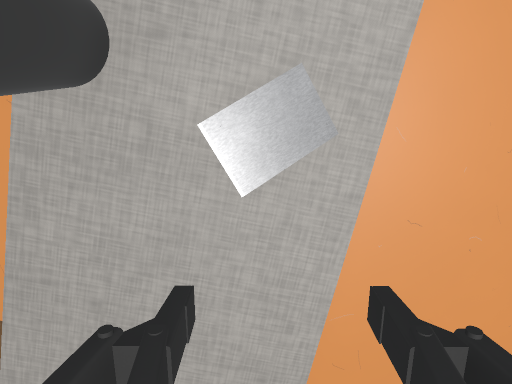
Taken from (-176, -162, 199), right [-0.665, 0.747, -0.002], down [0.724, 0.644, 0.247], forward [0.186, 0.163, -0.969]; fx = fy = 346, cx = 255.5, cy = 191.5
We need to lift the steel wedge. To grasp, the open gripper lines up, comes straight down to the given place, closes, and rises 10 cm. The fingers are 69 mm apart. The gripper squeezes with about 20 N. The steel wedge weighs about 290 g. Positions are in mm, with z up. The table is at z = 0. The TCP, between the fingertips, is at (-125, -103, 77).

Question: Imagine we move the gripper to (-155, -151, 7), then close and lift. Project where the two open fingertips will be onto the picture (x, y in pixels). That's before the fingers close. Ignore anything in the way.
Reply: (183, 146) and (308, 146)

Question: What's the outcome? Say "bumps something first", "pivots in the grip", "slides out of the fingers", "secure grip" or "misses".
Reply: bumps something first

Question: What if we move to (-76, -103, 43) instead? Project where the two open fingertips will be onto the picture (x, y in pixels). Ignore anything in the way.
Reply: (145, 329) and (278, 329)

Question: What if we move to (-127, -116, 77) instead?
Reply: (173, 280) and (349, 281)
